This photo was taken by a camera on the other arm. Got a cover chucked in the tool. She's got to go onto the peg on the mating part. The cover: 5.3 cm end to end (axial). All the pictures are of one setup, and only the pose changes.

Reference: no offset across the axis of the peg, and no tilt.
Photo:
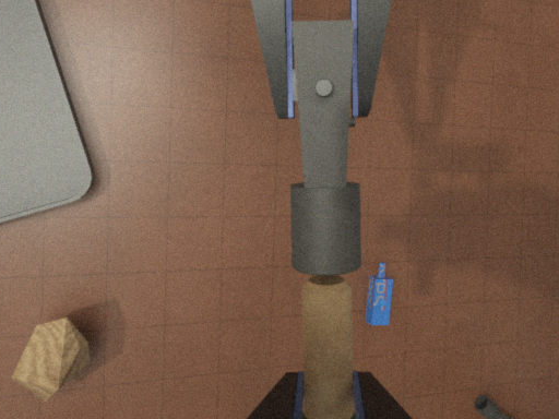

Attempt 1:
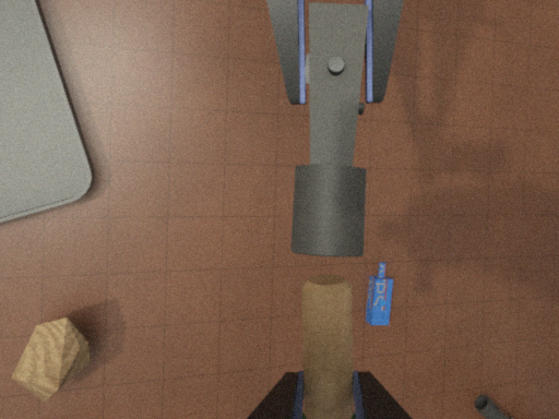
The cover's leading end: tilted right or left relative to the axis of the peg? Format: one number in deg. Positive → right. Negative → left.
-4

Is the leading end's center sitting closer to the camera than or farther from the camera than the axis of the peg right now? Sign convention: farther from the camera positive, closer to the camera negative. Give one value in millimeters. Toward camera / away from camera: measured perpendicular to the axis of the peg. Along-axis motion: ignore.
-4.7

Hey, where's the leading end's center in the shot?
(327, 253)

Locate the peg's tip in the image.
(326, 279)

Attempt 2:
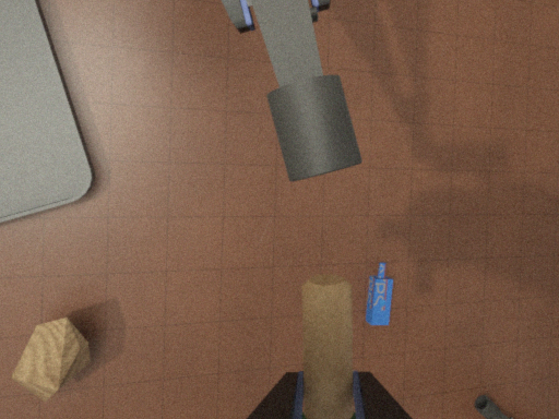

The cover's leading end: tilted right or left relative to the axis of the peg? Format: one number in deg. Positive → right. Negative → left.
14

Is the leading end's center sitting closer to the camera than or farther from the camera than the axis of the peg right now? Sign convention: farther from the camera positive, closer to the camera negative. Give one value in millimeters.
-7.3

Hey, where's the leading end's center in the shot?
(326, 172)

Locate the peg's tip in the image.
(326, 279)
